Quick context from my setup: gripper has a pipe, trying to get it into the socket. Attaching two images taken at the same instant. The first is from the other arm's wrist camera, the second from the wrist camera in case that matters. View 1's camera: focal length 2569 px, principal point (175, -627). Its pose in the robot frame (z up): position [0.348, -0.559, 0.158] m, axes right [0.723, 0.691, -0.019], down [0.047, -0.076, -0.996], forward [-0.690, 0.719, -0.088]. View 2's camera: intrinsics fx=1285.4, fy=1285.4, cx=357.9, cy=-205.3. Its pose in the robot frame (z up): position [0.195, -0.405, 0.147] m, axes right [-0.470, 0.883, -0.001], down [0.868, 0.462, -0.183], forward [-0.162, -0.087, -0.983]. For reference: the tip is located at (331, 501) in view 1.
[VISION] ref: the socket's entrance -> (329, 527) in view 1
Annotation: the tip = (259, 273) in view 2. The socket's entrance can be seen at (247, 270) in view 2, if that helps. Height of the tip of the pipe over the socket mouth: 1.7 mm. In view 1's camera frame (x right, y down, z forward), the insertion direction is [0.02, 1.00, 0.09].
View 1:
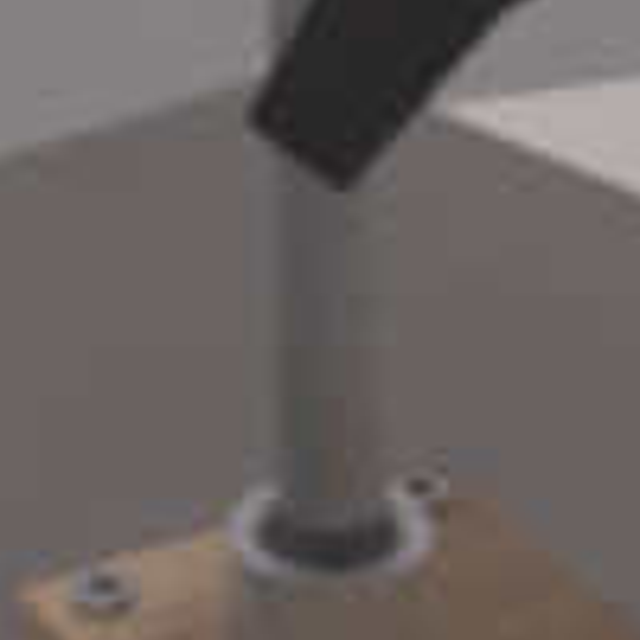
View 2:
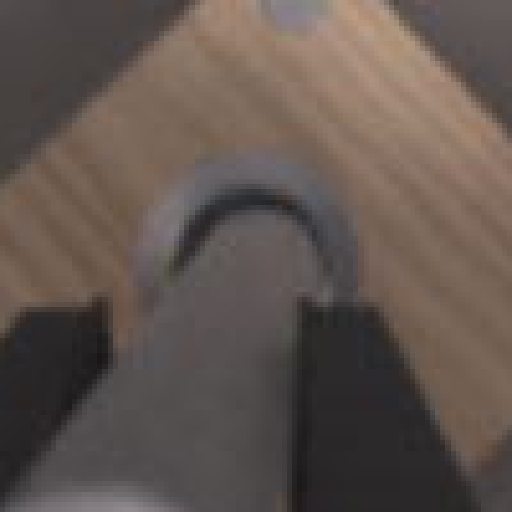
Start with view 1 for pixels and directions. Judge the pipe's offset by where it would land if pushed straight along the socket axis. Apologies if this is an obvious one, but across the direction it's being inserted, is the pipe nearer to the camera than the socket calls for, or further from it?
further

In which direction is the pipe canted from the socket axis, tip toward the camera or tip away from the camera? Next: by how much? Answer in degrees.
Away, 0.2°

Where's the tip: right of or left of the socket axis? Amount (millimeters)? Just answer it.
0 mm
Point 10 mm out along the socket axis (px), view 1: (328, 412)
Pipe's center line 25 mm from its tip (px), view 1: (327, 212)
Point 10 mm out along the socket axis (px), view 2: (235, 296)
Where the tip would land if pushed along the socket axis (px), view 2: (261, 269)
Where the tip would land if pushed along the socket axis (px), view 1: (331, 521)
